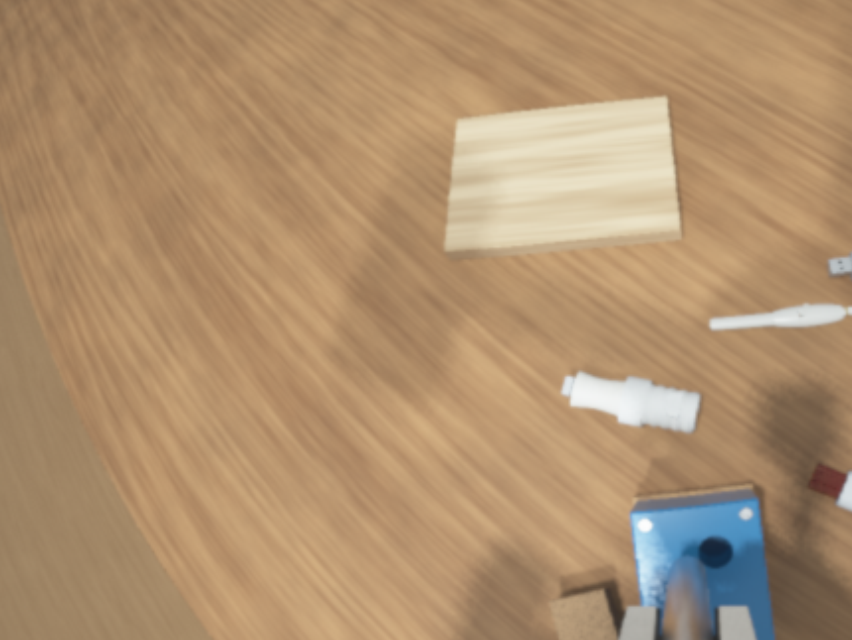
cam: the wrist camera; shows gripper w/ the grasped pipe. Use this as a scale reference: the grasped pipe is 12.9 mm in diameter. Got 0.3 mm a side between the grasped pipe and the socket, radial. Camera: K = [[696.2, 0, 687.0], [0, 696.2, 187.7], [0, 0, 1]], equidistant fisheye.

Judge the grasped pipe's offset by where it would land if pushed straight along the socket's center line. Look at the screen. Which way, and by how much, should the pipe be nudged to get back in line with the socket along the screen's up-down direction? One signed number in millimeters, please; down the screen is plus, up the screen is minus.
-2.6 mm

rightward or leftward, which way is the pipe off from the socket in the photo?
leftward

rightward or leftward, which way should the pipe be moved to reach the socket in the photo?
rightward

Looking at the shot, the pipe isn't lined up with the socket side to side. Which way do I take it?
Right
